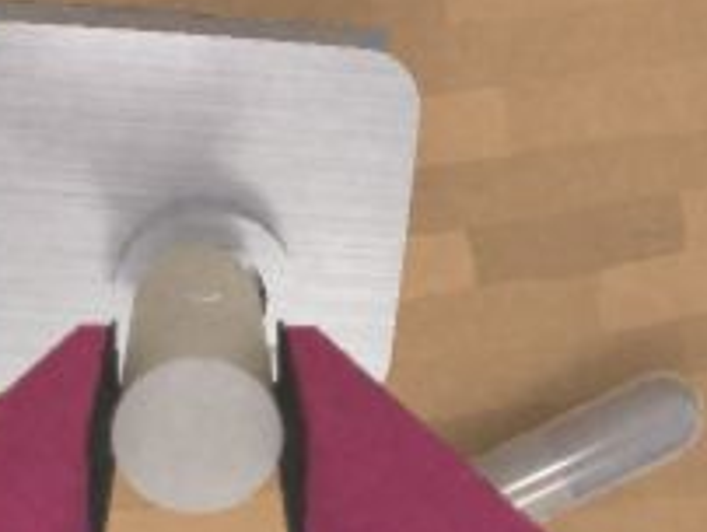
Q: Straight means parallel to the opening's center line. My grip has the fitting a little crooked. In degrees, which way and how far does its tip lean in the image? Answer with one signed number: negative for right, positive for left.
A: -2°

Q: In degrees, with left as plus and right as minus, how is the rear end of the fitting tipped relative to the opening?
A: +2°

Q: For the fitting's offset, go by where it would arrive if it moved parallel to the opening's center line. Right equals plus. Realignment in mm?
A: 1.1 mm

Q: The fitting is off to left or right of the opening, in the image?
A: Left

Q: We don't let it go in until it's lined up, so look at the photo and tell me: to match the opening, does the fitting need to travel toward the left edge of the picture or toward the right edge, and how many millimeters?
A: Toward the right edge, 1.1 mm

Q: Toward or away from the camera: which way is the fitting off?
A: Toward the camera

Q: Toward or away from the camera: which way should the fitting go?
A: Away from the camera
